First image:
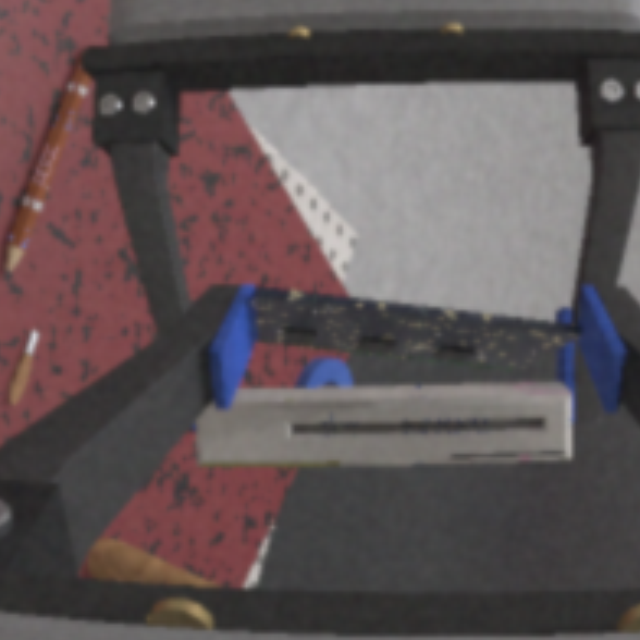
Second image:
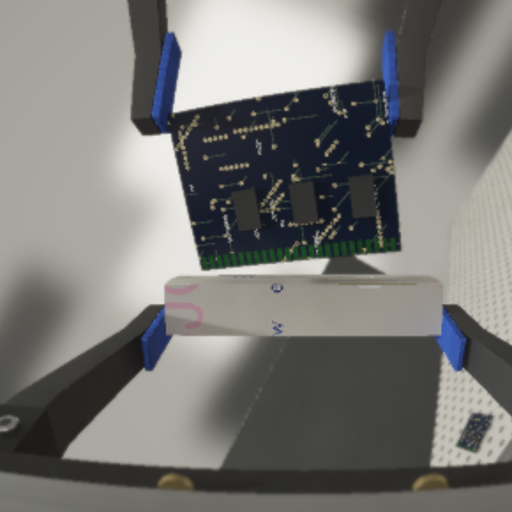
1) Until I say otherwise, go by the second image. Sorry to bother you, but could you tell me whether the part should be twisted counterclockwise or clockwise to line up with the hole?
Counterclockwise
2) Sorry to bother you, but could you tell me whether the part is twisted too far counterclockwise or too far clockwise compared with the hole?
Clockwise
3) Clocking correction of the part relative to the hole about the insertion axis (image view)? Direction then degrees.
CCW 8 deg
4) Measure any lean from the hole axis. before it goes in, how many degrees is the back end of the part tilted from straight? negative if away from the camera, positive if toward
+17°
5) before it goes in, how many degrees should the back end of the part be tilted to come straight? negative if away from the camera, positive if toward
-17°
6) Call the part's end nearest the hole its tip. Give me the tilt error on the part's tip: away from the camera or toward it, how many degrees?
Away from the camera, 17°
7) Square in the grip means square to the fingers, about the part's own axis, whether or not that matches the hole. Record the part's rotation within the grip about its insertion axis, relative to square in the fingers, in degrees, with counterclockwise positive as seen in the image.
-5°
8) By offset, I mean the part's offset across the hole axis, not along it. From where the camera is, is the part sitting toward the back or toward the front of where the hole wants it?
front
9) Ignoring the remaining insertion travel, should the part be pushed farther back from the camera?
Yes.
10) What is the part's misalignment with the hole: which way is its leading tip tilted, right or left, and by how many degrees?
Right, 9 degrees
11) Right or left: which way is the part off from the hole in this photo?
It's off to the right.
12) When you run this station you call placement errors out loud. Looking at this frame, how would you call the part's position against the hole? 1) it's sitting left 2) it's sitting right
2
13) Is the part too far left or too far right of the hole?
right
